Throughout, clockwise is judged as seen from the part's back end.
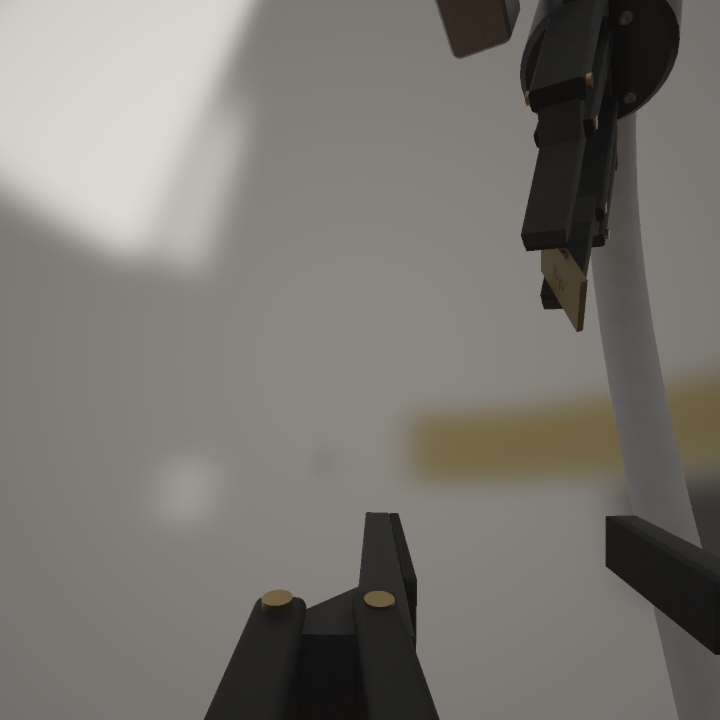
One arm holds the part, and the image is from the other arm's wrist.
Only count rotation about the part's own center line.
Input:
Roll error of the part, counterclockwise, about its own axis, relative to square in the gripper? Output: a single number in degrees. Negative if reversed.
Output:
10
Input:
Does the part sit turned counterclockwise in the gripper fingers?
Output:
Yes
